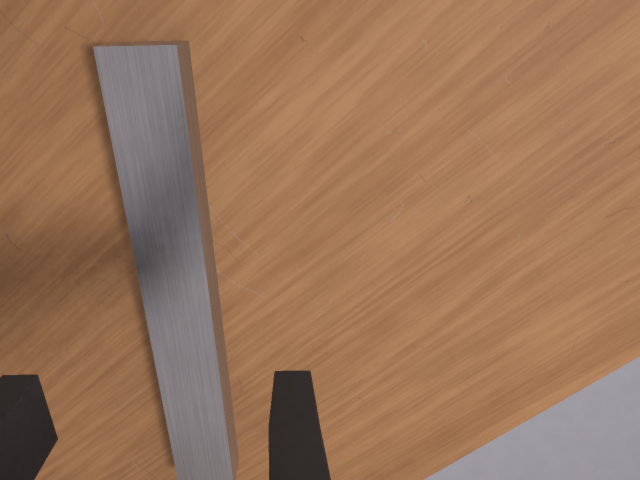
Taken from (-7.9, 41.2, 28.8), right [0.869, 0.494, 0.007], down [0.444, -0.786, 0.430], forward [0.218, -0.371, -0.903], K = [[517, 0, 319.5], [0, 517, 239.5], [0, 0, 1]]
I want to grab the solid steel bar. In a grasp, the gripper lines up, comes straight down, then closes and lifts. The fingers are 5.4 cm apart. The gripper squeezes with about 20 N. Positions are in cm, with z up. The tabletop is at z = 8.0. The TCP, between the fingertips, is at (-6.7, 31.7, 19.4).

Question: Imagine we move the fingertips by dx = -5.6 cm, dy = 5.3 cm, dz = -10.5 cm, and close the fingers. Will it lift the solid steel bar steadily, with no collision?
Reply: No.

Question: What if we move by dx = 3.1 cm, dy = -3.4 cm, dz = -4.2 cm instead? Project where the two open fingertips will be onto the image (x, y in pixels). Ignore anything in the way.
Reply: (161, 419) and (317, 417)

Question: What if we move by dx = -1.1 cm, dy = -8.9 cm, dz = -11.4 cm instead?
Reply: (80, 352) and (189, 350)

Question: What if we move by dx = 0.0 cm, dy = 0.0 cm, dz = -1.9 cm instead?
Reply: (81, 357) and (281, 354)

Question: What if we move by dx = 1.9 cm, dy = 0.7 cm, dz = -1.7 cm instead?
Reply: (153, 371) and (354, 368)
